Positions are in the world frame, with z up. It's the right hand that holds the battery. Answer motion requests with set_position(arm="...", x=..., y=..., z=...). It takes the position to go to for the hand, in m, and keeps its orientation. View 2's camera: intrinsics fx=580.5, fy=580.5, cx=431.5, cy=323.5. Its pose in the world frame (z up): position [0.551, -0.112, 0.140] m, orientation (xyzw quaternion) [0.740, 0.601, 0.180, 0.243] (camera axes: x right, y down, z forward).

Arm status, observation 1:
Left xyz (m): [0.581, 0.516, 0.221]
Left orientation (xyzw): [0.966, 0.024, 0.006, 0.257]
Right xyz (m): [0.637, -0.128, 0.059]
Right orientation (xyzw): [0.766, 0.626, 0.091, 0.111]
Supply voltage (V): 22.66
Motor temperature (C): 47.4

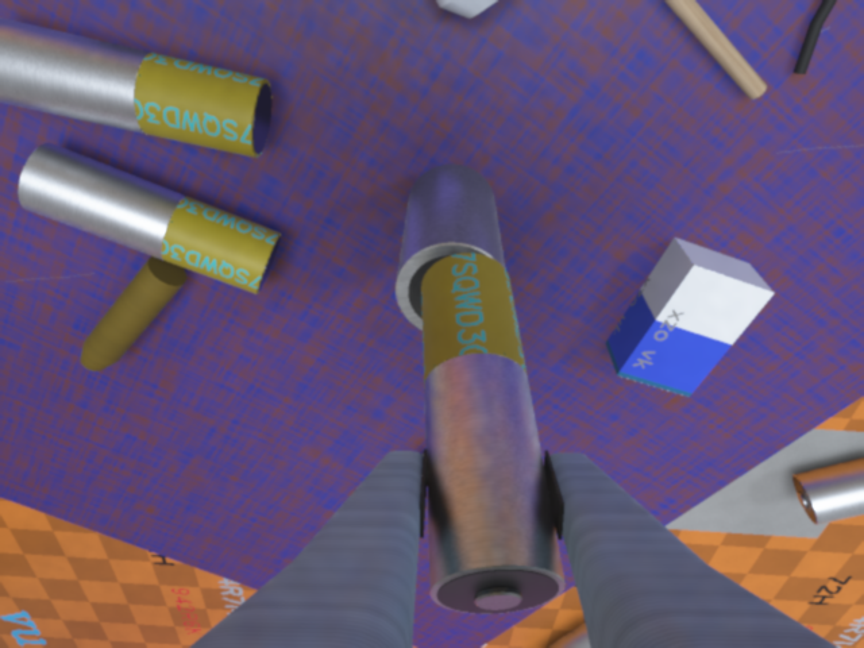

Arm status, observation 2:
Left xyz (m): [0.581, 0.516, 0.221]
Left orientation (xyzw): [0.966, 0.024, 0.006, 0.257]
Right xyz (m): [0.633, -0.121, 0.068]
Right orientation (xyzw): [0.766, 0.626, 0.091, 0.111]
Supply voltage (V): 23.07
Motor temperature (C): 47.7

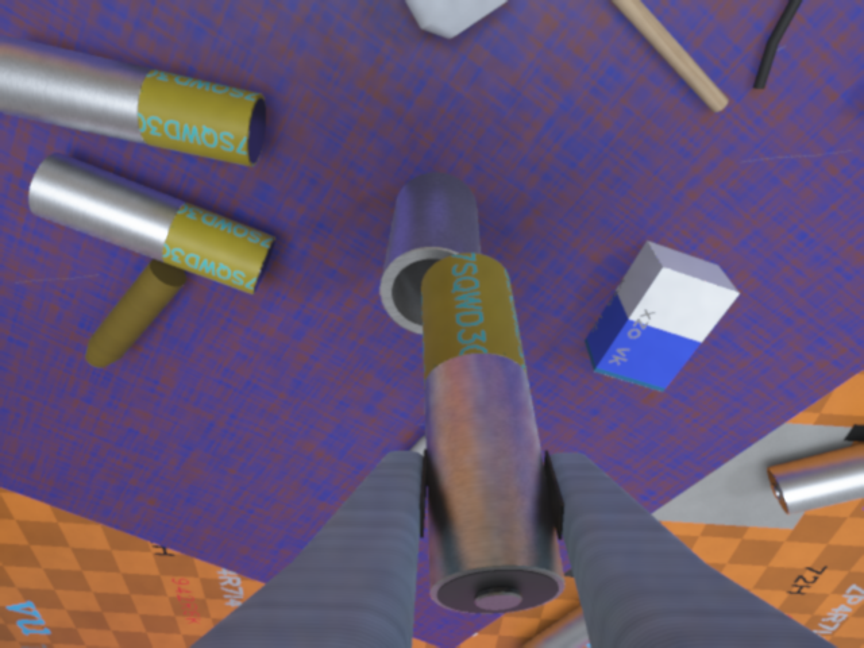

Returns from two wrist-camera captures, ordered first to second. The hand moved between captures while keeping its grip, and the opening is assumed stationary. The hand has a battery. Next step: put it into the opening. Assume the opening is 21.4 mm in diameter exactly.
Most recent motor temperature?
47.7 C
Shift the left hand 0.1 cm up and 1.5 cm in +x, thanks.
set_position(arm="left", x=0.596, y=0.516, z=0.222)
